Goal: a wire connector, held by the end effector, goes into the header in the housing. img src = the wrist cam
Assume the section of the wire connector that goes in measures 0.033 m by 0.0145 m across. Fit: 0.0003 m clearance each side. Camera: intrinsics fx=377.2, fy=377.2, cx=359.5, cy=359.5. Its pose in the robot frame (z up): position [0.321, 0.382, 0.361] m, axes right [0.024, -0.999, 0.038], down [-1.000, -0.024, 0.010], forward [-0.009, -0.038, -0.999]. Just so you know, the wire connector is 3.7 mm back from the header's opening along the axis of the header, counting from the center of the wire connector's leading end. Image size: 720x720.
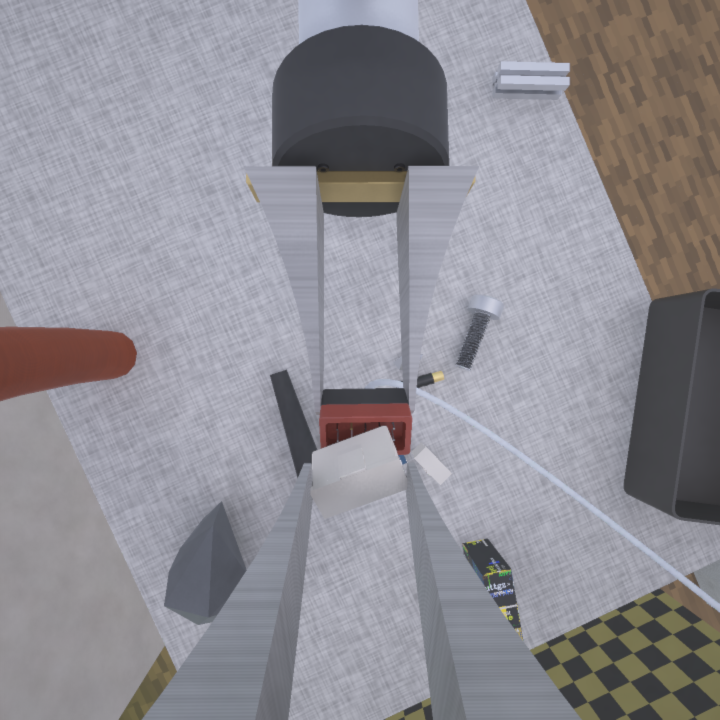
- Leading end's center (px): (354, 451)
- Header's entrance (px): (365, 437)
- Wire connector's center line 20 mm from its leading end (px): (359, 485)
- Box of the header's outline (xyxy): [325, 421, 406, 452]
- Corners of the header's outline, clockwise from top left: (325, 423), (406, 421), (404, 450), (326, 452)
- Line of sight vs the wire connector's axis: 39°
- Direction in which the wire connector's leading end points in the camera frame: [-0.11, -0.41, 0.90]
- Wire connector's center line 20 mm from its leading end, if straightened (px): (355, 486)
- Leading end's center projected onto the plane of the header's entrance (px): (354, 445)

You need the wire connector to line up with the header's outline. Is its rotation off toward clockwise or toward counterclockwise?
It's off toward counterclockwise.

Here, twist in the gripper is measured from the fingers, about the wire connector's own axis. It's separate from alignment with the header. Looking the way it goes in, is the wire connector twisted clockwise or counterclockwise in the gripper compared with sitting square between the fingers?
It's twisted counterclockwise in the gripper.

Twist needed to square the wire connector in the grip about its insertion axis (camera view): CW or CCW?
CW

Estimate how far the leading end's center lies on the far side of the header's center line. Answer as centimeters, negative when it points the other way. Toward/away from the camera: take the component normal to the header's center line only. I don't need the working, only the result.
+0.4

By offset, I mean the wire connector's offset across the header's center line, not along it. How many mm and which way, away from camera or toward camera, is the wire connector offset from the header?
4 mm away from the camera.

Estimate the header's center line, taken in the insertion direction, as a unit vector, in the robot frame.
[0.42, 0.00, -0.91]

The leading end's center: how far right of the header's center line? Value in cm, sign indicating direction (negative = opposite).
-0.5

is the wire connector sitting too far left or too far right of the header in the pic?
too far left

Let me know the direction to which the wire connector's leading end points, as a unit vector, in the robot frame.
[0.40, 0.09, -0.91]

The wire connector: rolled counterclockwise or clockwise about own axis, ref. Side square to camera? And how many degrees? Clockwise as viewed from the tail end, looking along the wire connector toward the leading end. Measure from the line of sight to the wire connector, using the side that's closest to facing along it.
Counterclockwise, 13°

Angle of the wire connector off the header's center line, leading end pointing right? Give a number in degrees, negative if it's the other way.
-5

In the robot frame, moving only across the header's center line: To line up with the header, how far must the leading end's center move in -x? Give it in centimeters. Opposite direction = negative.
-0.4
